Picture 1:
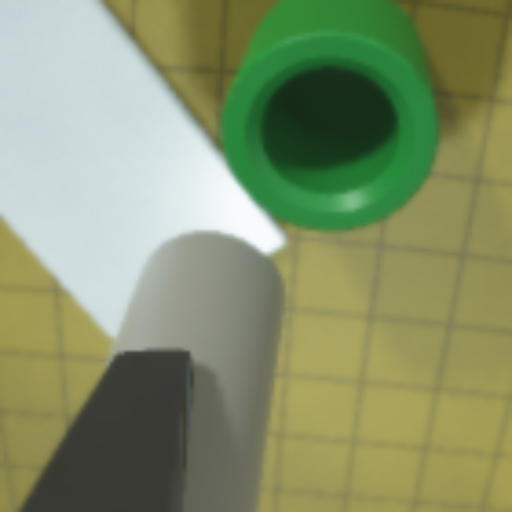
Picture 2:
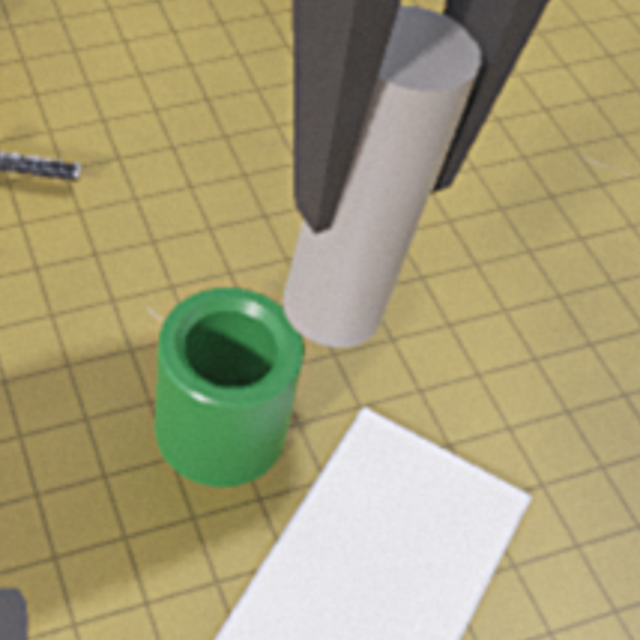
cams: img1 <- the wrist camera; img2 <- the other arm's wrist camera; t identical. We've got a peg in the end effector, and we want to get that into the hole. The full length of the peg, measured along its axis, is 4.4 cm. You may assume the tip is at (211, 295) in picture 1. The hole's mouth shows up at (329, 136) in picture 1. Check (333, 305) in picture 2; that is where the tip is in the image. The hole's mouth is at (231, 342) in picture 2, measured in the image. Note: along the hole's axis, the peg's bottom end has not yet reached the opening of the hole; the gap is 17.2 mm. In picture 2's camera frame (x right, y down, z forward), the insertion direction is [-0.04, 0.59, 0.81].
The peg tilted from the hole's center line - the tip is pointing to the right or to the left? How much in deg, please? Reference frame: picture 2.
2.3 degrees left

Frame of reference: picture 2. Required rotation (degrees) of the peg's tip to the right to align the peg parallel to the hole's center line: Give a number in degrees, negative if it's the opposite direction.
2.3

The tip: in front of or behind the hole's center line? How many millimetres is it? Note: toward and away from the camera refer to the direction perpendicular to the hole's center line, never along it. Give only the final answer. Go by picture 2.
3.0 mm in front

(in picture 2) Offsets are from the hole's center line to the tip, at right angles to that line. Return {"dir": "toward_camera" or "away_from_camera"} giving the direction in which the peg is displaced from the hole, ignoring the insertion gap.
{"dir": "toward_camera"}

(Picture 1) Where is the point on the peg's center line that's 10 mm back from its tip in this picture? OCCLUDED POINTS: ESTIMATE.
(194, 360)

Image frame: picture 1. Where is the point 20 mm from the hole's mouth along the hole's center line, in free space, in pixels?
(321, 220)

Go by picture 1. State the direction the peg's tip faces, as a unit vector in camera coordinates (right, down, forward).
[0.01, -0.68, 0.73]

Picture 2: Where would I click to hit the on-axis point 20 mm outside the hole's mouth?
(242, 258)

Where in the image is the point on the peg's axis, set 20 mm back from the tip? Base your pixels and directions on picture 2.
(365, 205)

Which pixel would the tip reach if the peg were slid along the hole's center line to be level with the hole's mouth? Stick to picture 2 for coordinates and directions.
(315, 376)

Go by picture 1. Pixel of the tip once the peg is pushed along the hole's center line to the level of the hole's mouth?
(233, 215)
